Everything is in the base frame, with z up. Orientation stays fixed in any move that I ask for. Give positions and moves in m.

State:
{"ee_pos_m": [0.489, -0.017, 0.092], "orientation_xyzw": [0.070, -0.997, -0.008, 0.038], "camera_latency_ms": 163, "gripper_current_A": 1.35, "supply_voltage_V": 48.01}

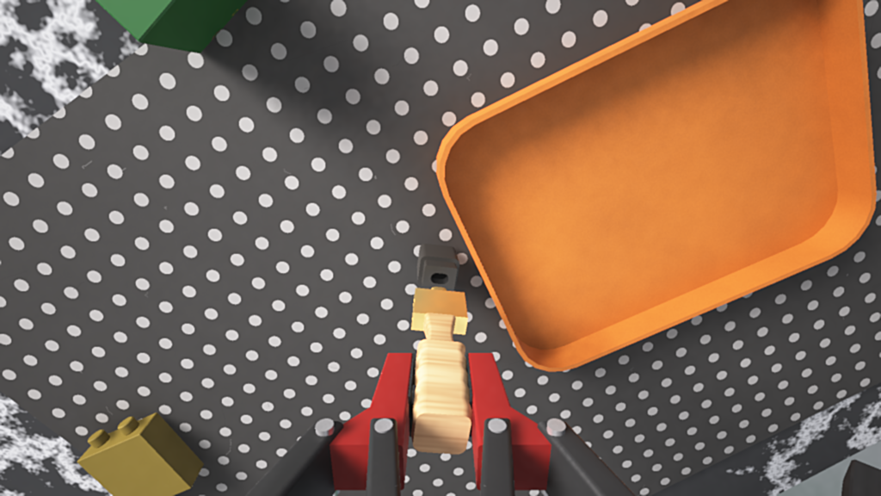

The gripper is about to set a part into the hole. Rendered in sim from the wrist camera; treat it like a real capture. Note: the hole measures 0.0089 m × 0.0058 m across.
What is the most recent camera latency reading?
163 ms
